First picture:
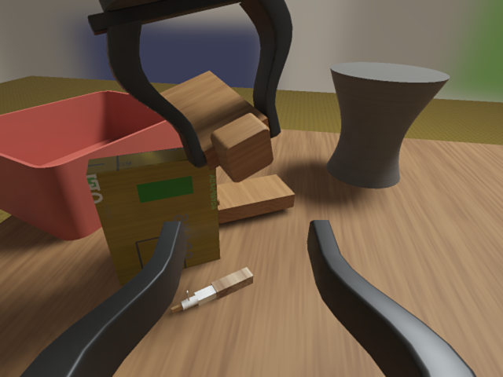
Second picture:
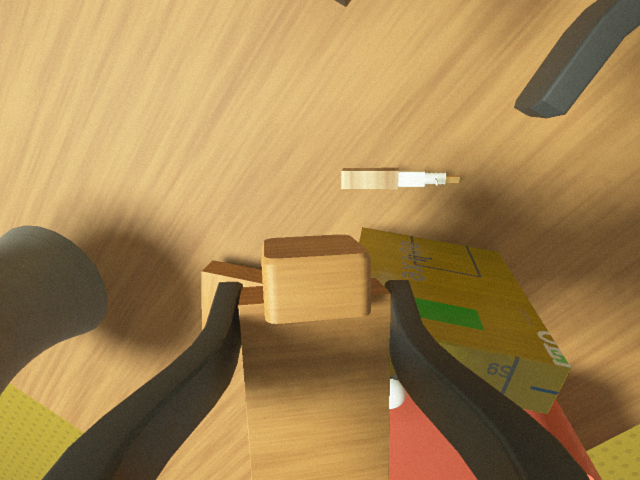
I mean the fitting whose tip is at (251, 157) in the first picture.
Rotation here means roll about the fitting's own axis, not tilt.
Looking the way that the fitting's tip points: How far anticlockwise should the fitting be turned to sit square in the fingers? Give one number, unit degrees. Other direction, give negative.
+7
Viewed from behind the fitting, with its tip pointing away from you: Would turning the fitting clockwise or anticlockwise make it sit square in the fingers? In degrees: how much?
Anticlockwise, 7 deg
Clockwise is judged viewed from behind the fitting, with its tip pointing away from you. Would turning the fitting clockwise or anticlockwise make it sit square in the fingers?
Anticlockwise
